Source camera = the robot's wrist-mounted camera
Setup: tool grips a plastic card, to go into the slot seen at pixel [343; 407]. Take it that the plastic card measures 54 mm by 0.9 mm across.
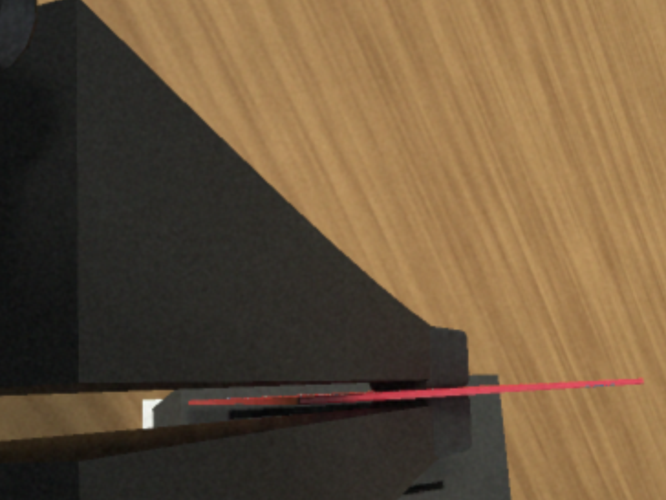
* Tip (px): [314, 396]
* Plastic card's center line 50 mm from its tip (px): [397, 393]
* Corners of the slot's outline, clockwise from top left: [231, 410], [435, 398], [435, 405], [231, 418]
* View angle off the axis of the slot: 21 degrees
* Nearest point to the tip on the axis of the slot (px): [357, 403]
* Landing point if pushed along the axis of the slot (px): [302, 400]
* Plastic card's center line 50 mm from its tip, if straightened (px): [404, 362]
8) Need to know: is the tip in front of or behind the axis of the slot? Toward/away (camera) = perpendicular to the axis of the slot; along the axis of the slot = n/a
In front
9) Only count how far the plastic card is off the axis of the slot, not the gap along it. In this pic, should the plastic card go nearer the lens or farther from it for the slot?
Farther
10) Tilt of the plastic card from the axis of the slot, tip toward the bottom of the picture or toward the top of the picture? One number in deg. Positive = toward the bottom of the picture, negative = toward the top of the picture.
-6
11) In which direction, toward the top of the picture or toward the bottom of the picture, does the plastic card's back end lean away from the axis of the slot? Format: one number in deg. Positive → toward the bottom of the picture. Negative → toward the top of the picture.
6
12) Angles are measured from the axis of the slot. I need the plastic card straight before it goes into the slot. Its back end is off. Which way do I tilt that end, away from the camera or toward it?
Away from the camera.
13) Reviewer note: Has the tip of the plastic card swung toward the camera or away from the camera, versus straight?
The tip has swung 4° away from the camera.
